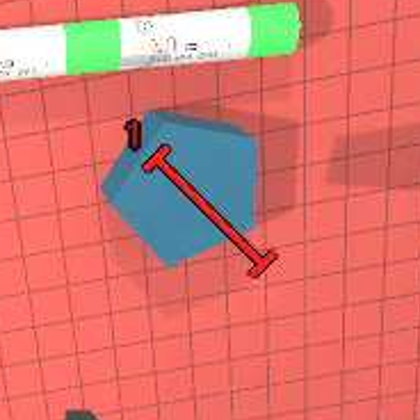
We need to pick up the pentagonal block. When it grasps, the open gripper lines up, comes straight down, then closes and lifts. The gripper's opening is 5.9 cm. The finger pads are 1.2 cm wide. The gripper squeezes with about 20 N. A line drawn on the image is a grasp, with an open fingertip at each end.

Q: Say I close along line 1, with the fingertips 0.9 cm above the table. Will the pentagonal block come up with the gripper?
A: No
